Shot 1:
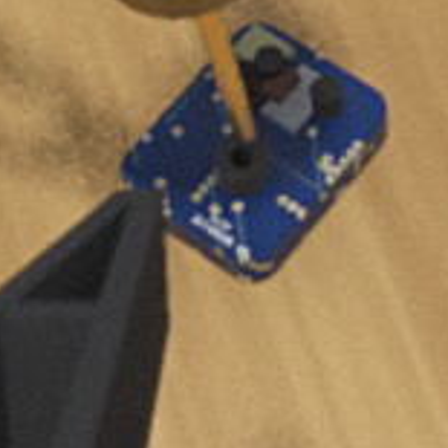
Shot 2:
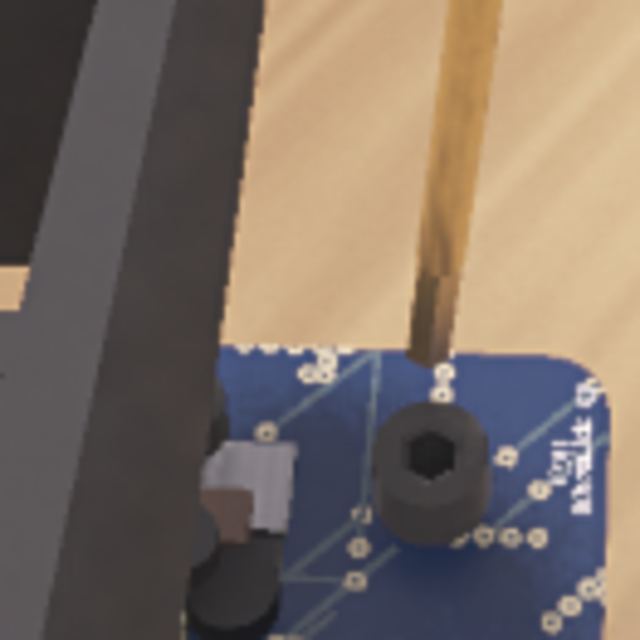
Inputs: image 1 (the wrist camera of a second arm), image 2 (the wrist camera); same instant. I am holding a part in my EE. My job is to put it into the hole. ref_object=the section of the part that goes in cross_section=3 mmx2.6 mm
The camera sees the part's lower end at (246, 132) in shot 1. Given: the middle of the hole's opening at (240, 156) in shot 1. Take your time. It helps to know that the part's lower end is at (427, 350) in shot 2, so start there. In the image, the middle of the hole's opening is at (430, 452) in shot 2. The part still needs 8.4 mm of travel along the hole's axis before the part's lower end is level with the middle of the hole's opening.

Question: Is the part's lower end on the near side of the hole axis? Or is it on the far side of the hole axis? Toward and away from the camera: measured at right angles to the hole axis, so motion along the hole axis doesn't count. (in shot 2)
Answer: far side
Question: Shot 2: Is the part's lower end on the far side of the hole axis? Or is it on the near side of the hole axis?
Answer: far side
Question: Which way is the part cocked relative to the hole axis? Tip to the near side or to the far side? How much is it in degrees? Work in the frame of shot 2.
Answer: far side, 1°
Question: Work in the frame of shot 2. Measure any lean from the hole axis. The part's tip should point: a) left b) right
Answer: b
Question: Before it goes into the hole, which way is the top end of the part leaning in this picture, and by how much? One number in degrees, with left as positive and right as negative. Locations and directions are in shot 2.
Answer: -6°
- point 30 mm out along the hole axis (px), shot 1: (221, 37)
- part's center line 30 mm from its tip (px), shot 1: (210, 23)
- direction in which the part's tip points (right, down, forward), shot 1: [0.09, 0.37, 0.92]
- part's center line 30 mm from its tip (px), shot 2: (469, 42)
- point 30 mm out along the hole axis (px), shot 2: (417, 157)
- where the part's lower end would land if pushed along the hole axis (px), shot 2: (431, 427)
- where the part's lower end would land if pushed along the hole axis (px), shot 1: (250, 163)
